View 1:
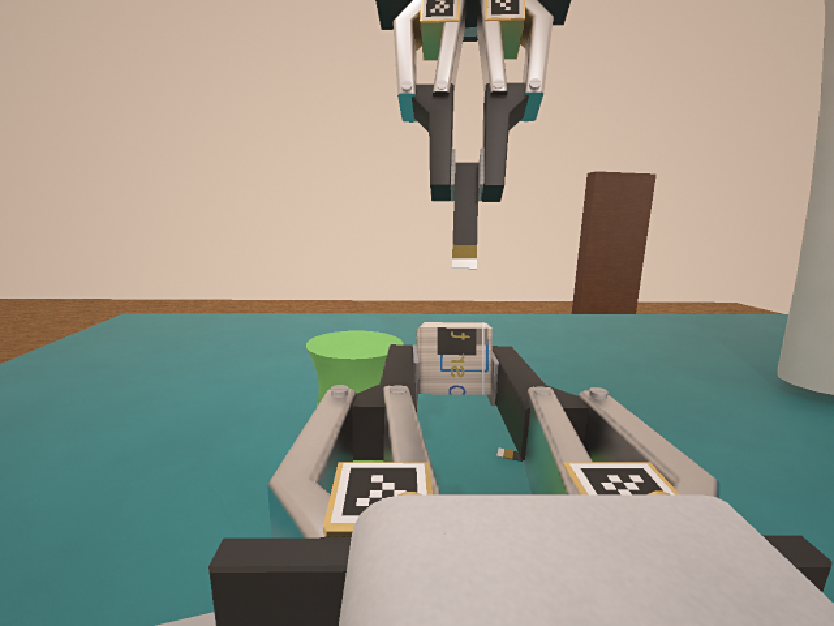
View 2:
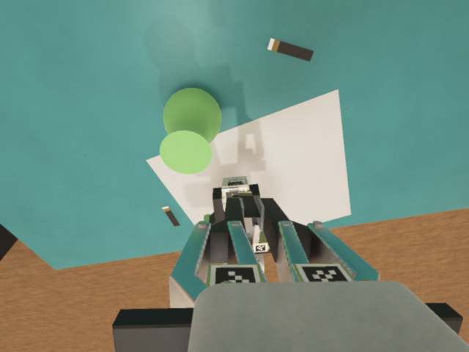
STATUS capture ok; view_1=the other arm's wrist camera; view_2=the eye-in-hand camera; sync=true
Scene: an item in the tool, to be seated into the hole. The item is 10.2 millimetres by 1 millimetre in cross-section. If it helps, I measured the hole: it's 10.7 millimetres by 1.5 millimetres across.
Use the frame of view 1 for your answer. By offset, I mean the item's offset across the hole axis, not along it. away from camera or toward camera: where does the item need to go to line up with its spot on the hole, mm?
toward camera, 15.1 mm

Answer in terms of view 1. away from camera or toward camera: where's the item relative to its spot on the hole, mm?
away from camera, 15.1 mm

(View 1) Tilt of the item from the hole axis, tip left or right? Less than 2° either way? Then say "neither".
neither

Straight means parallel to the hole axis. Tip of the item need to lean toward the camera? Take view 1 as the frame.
No

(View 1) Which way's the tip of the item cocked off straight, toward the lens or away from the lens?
Toward
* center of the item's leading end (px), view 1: (464, 268)
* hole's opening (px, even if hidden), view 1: (454, 325)
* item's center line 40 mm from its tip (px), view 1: (466, 178)
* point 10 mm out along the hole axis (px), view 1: (454, 298)
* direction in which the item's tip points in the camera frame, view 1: [-0.05, 0.98, -0.19]
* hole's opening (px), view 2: (237, 195)
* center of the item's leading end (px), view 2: (244, 191)
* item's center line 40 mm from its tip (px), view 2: (250, 212)
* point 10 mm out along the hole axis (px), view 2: (238, 200)
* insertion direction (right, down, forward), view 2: [-0.02, -0.35, 0.94]
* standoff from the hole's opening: 24.4 mm
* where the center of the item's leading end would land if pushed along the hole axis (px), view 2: (243, 180)
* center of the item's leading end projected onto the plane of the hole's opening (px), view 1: (464, 327)
